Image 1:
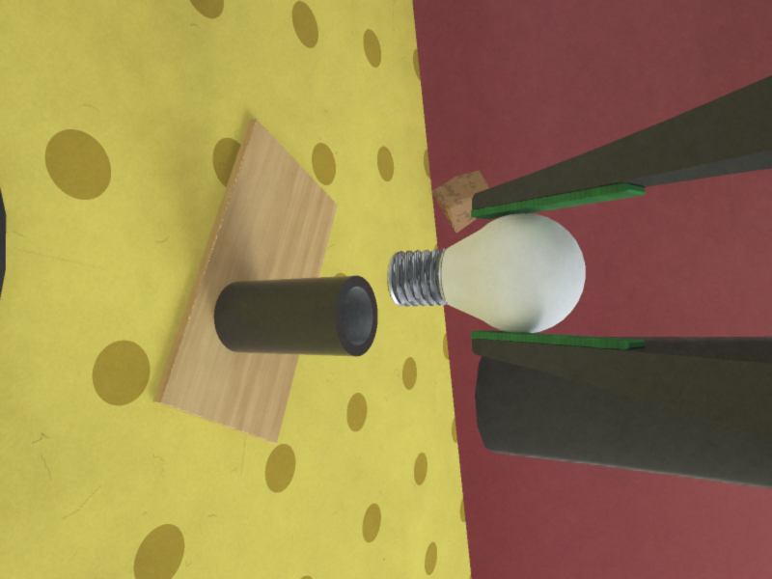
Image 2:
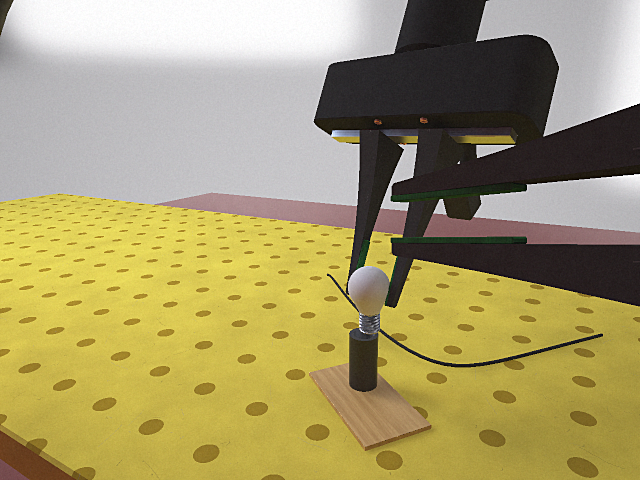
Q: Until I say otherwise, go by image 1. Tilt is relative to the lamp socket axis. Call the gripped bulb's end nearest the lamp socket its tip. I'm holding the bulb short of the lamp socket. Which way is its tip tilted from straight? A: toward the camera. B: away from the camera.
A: A

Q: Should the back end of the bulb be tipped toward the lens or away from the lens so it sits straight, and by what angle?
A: Toward the lens, 3°

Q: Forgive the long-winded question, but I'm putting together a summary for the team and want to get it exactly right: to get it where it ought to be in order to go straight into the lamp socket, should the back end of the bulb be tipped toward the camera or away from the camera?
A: Toward

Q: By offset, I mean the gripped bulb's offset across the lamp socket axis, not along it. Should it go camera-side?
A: Yes.

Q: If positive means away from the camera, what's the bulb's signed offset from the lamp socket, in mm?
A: +5.6 mm

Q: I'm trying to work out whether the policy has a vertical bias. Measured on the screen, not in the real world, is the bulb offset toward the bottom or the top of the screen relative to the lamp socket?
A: Top
